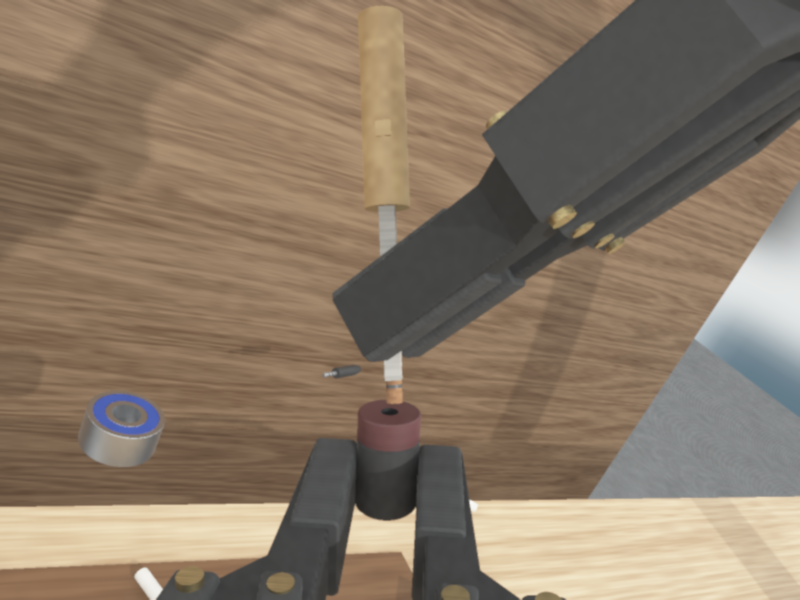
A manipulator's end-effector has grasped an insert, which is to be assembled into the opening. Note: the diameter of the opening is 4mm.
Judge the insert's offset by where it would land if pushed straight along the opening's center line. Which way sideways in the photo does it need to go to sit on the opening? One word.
left

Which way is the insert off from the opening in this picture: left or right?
right

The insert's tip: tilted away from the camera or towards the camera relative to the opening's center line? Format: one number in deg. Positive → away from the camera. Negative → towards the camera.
-18

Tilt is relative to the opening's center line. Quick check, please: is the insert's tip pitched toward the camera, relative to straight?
Yes

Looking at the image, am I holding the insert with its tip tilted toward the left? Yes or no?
No

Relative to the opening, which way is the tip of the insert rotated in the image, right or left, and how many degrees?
Right, 5 degrees

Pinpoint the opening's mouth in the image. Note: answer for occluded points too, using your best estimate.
(389, 411)

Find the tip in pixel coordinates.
(394, 402)

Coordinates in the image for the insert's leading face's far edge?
(394, 402)

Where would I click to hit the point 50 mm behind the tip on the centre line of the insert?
(386, 181)

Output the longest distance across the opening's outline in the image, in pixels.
18 px

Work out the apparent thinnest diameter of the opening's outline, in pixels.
7 px

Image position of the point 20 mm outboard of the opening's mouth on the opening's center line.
(393, 327)

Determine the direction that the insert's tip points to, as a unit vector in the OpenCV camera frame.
[0.04, 1.00, -0.04]

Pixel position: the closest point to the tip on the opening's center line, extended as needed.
(390, 400)

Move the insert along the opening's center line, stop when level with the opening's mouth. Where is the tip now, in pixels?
(394, 414)
